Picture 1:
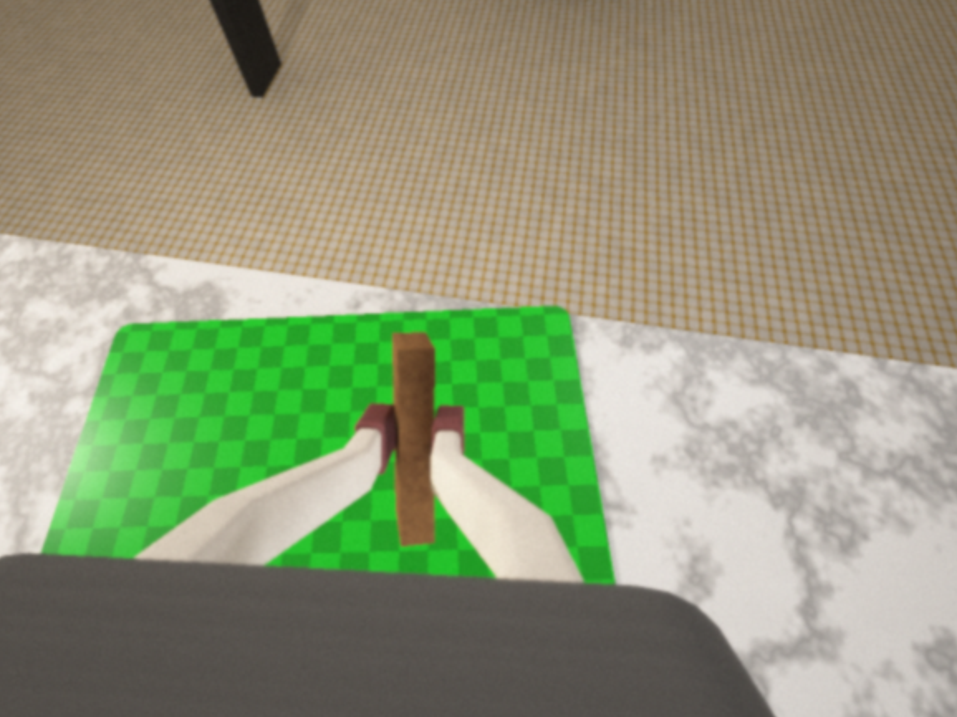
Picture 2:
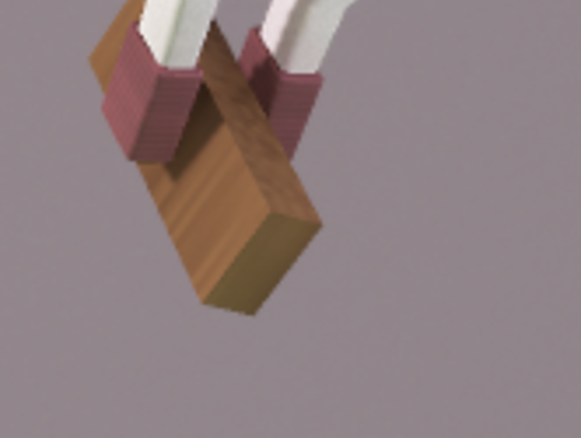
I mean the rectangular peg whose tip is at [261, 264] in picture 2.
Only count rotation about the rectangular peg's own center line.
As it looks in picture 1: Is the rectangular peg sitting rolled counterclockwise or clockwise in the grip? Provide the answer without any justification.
Counterclockwise
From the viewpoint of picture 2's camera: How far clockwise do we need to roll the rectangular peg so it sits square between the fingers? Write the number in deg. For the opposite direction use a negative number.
-14
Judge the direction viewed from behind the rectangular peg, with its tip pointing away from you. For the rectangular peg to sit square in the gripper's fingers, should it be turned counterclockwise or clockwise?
Clockwise
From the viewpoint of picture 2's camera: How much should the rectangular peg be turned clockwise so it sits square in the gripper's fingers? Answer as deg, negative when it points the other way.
-14
